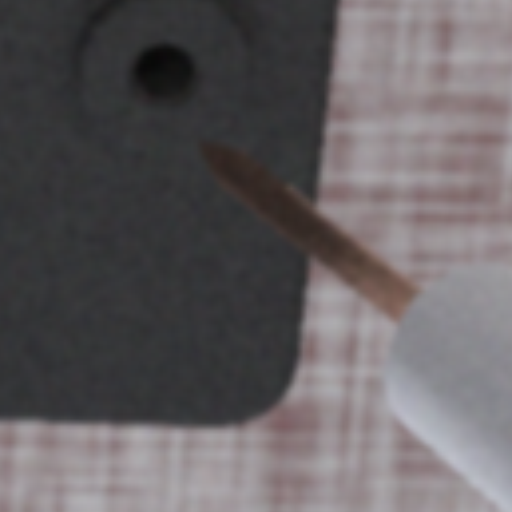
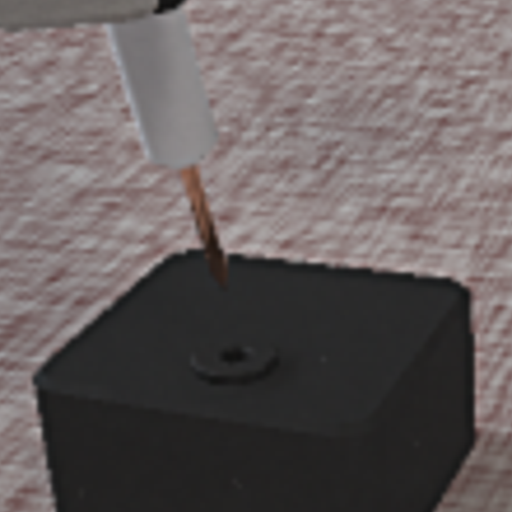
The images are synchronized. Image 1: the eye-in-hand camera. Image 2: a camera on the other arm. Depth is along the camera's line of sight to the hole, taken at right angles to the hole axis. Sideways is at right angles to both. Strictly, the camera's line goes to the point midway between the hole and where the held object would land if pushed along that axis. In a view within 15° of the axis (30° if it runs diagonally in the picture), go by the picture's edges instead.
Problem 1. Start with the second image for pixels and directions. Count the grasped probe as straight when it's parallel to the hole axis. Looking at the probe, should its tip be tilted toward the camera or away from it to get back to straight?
toward

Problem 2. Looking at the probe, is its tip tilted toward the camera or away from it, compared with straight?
away
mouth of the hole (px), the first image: [165, 74]
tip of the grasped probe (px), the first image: [199, 142]
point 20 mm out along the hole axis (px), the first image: [219, 192]
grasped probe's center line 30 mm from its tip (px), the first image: [473, 356]
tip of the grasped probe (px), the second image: [224, 289]
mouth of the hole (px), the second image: [234, 354]
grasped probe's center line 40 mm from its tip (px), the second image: [163, 82]
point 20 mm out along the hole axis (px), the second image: [223, 237]
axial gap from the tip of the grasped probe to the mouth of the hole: 1.14 cm
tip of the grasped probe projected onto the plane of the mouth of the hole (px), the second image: [231, 355]
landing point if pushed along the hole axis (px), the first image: [169, 78]
